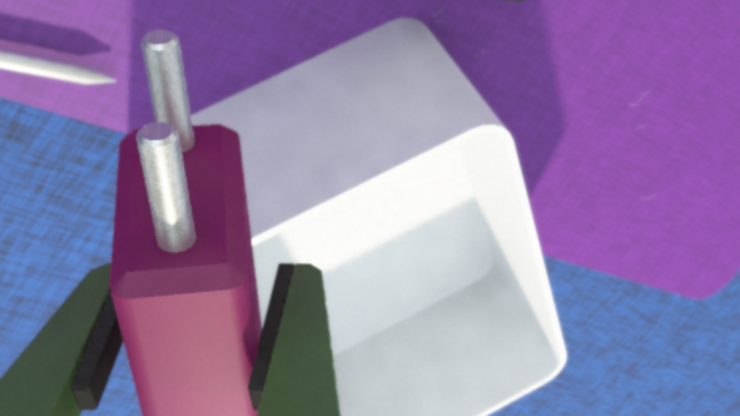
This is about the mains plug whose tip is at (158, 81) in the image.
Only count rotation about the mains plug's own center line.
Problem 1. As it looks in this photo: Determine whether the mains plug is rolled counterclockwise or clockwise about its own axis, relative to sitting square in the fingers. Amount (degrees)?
Counterclockwise, 12°

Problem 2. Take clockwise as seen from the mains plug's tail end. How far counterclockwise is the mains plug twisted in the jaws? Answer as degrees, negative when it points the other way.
-12
